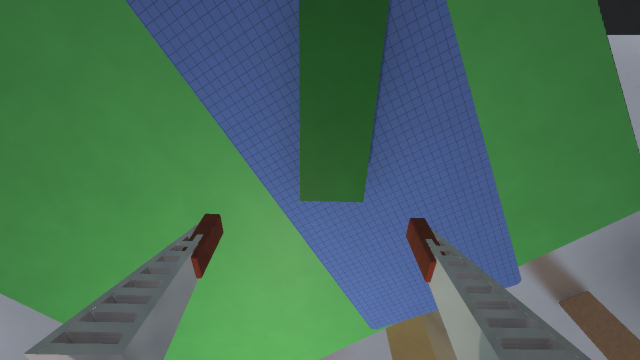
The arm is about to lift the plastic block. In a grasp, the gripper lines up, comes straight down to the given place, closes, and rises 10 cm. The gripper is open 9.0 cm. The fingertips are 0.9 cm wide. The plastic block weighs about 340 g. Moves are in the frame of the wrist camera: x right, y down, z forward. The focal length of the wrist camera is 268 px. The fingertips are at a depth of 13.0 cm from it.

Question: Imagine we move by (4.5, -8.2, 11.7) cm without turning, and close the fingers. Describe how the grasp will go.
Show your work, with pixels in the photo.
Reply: Open fingertips: (317, 114) and (414, 116)
Their height above the table: 1.8 cm
Way in: a finger hits the plastic block at (309, 112).
Answer: A finger hits the plastic block on the way in.

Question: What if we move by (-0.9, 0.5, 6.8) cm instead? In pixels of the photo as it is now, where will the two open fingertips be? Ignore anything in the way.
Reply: (244, 215) and (365, 217)

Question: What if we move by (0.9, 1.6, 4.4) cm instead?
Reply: (261, 237) and (399, 240)
